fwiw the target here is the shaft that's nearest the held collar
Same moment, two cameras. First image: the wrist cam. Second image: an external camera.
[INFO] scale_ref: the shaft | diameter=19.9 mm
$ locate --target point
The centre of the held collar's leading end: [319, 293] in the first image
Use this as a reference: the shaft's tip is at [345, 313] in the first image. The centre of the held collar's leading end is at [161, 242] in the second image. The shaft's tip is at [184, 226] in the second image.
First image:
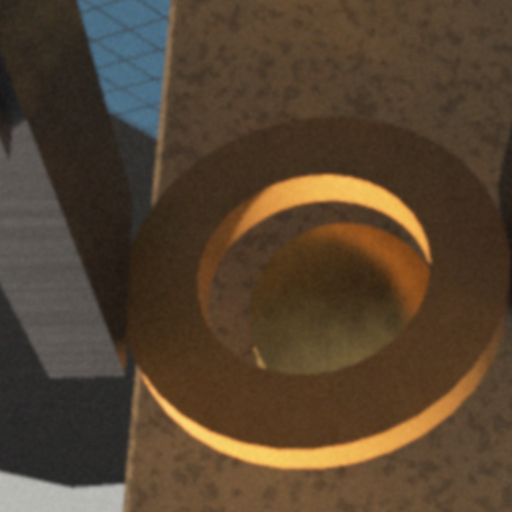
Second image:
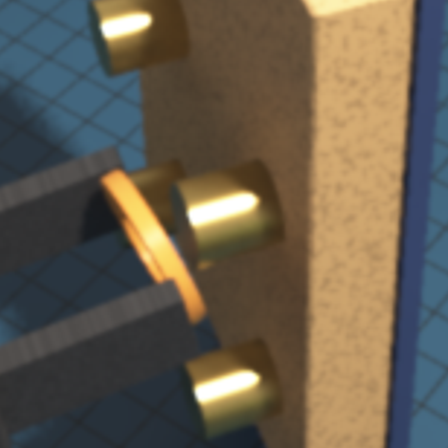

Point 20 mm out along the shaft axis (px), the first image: [346, 248]
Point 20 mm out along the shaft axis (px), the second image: [96, 251]
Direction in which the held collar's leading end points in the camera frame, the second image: [0.82, -0.49, 0.29]
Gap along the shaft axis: 6 mm
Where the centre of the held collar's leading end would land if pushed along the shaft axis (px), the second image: [188, 234]
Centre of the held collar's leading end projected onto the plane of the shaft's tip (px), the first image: [320, 311]
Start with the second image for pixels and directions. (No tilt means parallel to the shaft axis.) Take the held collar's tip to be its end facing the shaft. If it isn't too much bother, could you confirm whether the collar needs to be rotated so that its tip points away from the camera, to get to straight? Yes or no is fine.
Yes
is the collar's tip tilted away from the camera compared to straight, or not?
no
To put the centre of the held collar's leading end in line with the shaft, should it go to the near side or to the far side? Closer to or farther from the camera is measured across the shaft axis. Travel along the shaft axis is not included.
Far side
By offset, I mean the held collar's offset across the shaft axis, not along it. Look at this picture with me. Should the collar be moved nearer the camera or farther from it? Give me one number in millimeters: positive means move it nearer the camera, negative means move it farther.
-2 mm
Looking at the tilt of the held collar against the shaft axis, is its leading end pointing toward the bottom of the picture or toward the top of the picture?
Up
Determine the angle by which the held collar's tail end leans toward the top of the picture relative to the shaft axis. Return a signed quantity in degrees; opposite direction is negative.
-15
